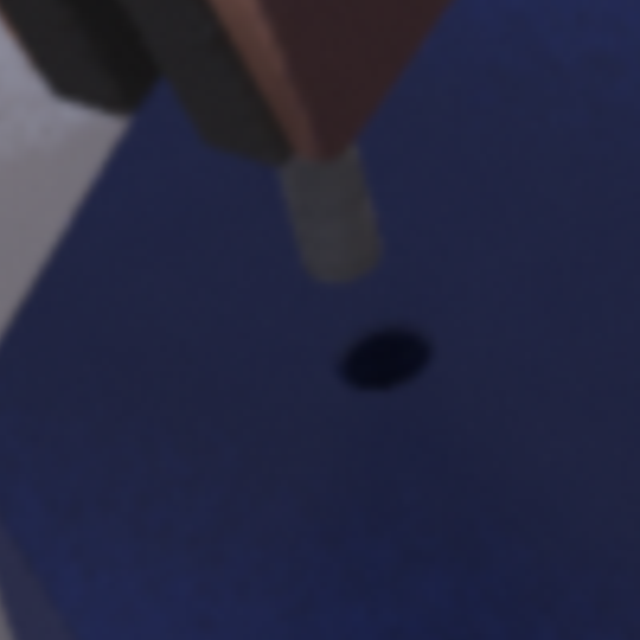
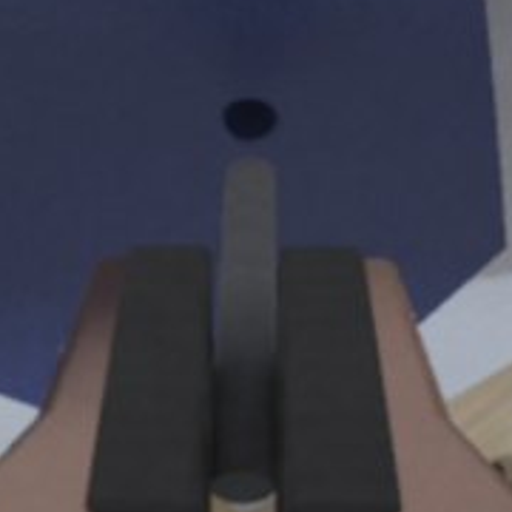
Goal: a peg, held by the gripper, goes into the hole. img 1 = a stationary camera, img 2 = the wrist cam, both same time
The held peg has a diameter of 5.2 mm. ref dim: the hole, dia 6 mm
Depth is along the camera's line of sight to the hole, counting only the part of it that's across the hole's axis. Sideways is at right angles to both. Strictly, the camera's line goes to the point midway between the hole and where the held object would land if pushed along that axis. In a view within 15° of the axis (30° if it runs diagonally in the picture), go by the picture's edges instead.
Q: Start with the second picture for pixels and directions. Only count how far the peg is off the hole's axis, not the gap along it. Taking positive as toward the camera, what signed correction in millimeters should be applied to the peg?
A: -1.0 mm
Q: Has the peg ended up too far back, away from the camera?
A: No
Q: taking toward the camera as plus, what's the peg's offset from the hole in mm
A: +1.0 mm
